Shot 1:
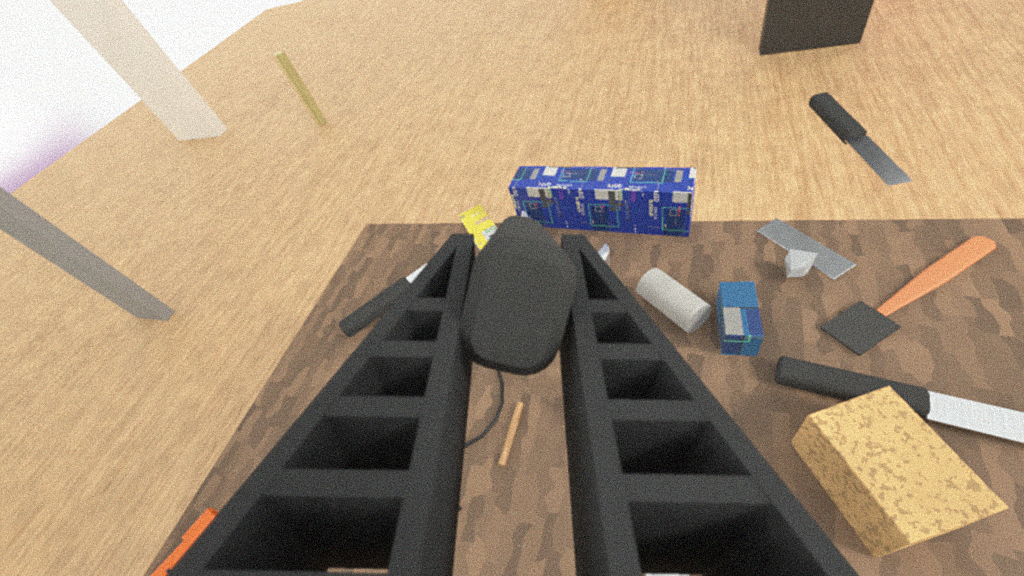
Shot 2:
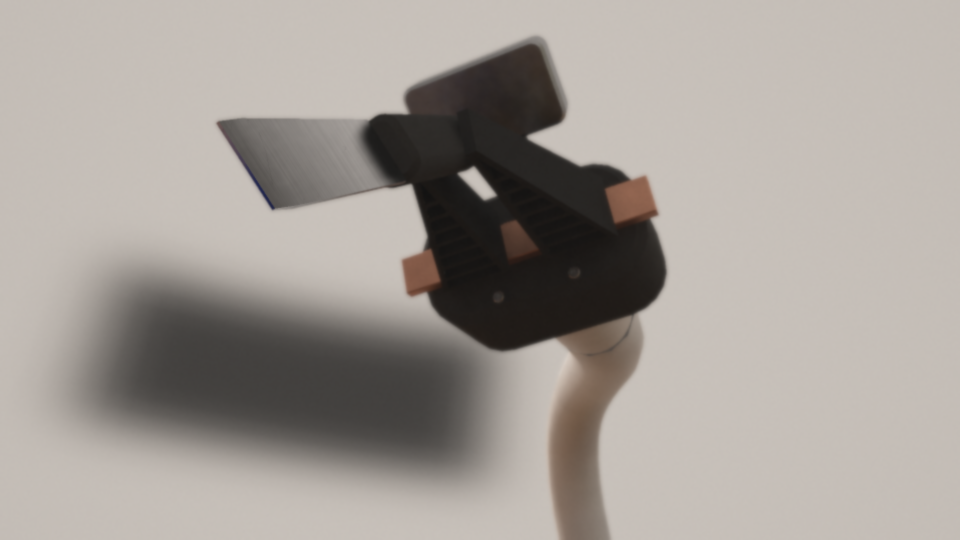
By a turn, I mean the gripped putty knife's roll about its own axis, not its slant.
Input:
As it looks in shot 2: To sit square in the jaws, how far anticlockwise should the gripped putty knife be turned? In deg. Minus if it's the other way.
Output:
-13
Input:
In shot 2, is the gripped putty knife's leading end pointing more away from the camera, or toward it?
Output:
Toward
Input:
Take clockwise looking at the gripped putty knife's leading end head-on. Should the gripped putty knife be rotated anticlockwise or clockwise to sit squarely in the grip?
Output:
Clockwise
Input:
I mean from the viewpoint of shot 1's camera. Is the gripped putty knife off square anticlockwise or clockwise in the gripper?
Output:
Clockwise
